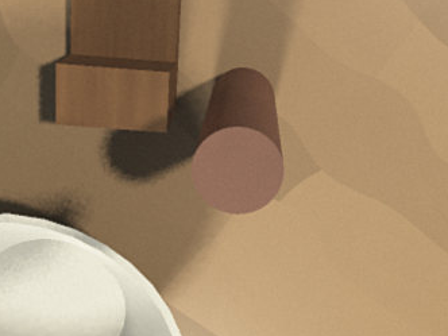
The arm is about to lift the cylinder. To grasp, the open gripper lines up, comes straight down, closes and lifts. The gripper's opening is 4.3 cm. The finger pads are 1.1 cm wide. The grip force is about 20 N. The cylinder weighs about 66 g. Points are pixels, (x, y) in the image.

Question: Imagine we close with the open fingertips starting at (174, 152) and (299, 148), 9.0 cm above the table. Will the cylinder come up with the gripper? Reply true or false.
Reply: true
